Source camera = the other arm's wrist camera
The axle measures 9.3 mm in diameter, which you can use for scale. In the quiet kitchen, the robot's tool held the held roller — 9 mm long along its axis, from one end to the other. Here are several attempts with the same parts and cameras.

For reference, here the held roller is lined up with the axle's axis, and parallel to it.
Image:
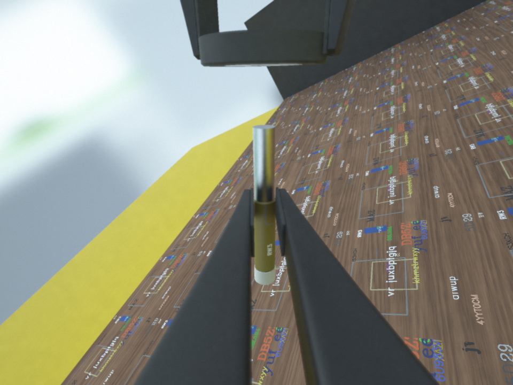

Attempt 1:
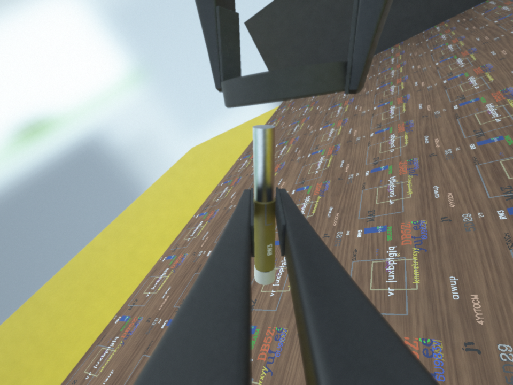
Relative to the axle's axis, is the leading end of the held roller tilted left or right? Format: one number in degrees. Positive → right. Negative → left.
+7

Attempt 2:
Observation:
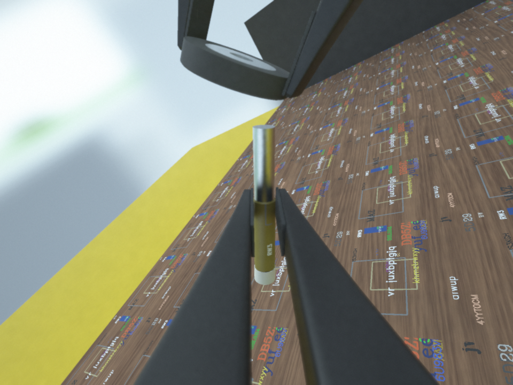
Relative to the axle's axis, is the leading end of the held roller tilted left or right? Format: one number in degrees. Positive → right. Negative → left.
-19
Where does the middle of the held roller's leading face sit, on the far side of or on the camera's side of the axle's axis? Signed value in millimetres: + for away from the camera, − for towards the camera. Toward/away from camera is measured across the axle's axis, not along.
+12.1
